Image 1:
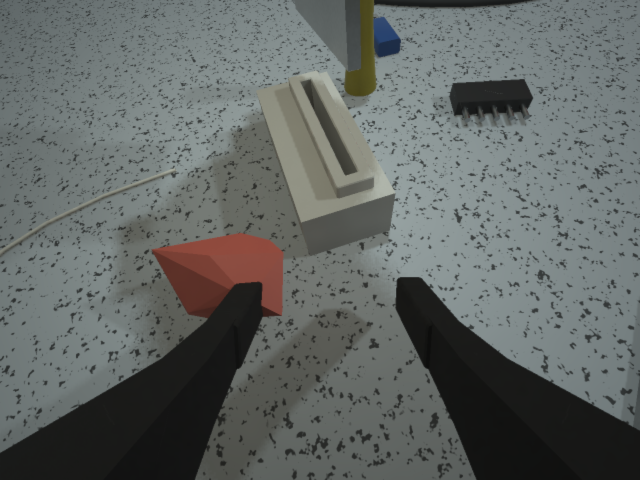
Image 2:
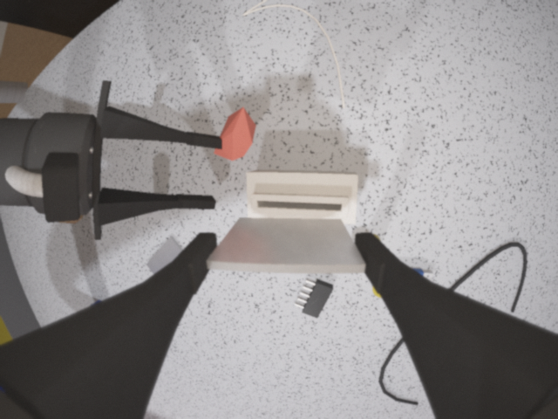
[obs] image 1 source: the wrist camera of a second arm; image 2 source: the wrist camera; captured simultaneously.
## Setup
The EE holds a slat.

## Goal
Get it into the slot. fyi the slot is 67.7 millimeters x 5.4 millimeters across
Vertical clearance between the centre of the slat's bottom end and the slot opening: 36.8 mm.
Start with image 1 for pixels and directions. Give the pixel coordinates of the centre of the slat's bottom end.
(322, 33)
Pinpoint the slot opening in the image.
(325, 120)
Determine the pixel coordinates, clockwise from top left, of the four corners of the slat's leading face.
(295, 9), (305, 7), (361, 69), (348, 72)
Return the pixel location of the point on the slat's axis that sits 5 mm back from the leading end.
(321, 17)
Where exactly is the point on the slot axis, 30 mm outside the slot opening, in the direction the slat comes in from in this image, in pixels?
(318, 54)
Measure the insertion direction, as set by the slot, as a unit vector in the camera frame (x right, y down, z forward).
[0.08, 0.52, 0.85]
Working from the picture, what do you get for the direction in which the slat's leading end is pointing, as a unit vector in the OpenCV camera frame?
[0.09, 0.63, 0.77]
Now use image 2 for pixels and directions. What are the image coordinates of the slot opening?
(298, 205)
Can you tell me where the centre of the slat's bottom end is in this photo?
(290, 221)
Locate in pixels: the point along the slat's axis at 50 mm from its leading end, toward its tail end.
(286, 254)
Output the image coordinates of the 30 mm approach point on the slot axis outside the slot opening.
(292, 215)
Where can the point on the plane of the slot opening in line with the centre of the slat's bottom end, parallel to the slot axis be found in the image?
(298, 208)
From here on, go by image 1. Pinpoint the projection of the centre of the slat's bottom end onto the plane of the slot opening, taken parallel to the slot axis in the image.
(330, 119)
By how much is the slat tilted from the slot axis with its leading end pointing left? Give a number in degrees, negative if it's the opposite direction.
0
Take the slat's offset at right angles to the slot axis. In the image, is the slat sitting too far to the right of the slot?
Yes
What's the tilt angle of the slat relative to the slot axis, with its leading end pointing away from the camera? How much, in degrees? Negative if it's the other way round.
-8
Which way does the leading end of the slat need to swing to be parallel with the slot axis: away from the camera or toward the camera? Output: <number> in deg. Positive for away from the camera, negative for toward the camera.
8
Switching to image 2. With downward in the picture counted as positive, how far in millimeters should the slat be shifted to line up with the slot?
-2 mm
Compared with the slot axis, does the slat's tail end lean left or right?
Right
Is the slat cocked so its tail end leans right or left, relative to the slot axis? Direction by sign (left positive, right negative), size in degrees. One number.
-8
